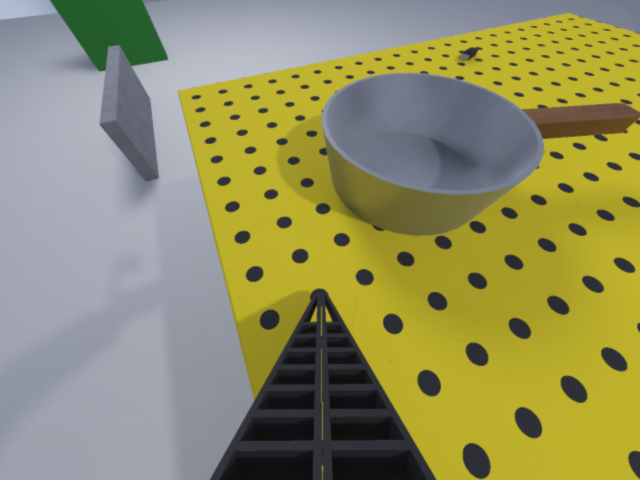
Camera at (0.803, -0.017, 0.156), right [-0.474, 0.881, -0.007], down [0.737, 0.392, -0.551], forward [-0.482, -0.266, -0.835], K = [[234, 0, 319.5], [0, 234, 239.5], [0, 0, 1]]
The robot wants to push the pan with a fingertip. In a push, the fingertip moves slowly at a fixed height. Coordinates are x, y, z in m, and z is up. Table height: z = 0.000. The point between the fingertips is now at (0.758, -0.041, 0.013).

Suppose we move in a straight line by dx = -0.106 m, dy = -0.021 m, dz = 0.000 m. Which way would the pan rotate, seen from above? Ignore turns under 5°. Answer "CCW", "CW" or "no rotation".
CW

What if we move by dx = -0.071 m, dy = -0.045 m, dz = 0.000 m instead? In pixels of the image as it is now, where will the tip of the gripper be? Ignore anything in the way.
(313, 199)

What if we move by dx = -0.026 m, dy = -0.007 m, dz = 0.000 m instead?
(330, 261)

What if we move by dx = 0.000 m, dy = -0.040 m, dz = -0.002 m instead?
(268, 272)
